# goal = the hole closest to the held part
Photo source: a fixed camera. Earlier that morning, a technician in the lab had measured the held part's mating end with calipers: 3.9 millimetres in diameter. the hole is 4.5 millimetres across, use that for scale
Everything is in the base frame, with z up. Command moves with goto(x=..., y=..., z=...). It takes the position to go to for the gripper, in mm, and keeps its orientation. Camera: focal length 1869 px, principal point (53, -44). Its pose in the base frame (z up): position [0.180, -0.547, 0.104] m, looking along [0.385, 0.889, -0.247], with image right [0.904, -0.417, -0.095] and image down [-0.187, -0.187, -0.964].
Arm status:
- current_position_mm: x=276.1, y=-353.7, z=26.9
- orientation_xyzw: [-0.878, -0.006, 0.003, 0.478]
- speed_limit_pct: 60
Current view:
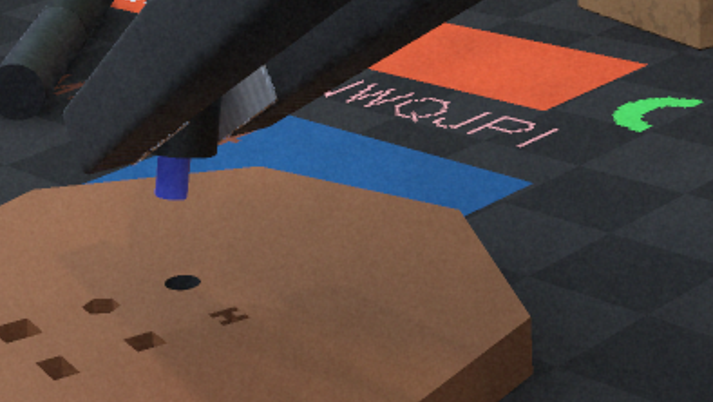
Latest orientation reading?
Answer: [-0.878, -0.006, 0.003, 0.478]
